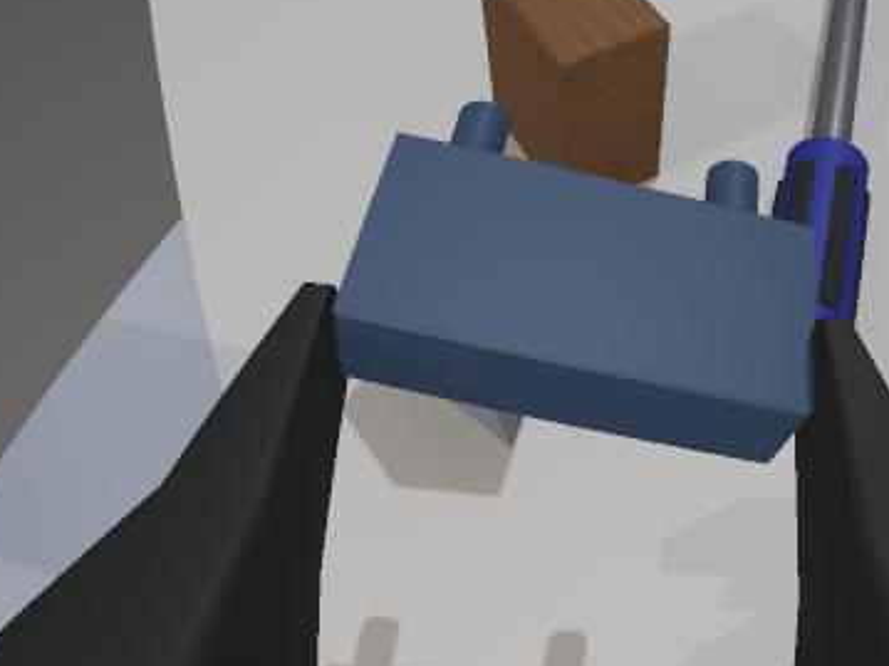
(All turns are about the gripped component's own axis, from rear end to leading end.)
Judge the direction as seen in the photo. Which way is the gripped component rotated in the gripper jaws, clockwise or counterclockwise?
clockwise
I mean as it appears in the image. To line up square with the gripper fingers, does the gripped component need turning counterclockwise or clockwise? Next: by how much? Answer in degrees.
counterclockwise, 7°
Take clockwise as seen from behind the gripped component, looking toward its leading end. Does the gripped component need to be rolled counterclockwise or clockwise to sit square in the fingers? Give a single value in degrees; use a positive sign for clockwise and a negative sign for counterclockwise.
-7
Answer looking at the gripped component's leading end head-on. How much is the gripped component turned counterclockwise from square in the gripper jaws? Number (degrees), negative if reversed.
7
